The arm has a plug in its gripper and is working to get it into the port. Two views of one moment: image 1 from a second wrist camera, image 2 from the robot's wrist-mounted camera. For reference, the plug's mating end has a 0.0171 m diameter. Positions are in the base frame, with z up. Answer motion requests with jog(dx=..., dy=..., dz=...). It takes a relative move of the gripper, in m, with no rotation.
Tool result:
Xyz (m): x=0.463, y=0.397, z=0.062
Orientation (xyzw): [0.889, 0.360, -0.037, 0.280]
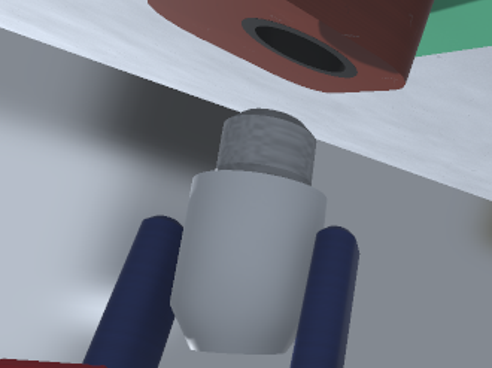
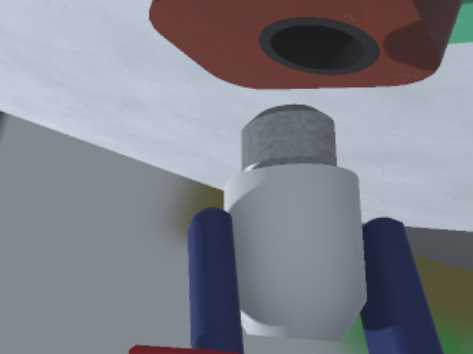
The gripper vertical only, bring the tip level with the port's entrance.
jog(dx=0.000, dy=0.000, dz=-0.015)
